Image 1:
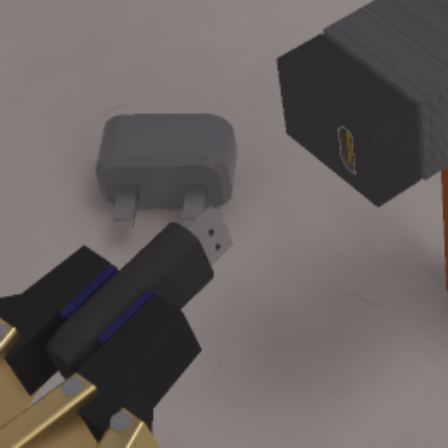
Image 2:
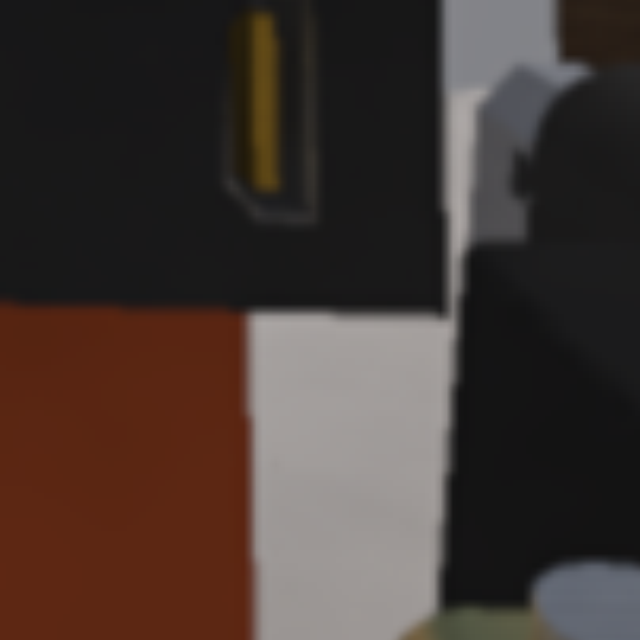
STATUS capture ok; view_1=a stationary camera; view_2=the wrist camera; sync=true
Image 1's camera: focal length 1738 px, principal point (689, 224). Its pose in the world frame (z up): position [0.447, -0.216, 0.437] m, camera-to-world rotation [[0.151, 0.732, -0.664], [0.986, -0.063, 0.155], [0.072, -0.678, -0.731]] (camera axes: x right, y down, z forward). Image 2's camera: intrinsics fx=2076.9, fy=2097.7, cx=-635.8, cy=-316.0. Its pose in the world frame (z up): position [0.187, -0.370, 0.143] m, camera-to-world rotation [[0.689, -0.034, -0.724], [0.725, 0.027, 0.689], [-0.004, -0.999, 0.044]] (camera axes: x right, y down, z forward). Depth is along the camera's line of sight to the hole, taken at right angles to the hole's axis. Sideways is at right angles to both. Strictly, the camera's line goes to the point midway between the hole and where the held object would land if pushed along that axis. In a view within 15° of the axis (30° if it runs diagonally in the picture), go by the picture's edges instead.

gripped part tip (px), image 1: (220, 223)
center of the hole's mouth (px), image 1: (346, 148)
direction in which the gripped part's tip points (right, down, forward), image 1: [0.58, -0.68, 0.45]
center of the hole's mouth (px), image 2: (268, 103)
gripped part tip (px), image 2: (514, 206)
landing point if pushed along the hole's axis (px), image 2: (272, 84)
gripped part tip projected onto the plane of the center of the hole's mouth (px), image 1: (347, 145)

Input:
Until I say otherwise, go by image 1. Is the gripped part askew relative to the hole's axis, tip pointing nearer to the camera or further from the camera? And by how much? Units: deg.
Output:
3° nearer

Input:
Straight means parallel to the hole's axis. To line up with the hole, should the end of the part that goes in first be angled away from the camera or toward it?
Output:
away

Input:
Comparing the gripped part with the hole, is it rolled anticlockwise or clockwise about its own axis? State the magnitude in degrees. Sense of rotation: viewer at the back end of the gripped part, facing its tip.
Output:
1° clockwise

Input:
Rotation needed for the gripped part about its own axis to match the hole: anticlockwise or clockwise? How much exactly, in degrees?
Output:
1° anticlockwise

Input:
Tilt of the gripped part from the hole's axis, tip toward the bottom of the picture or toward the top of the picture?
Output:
up

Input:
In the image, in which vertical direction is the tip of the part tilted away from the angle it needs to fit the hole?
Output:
Up

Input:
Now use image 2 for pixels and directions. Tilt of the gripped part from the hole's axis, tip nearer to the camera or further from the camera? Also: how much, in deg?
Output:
11° nearer

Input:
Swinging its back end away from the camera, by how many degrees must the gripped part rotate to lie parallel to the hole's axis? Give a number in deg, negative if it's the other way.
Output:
-11
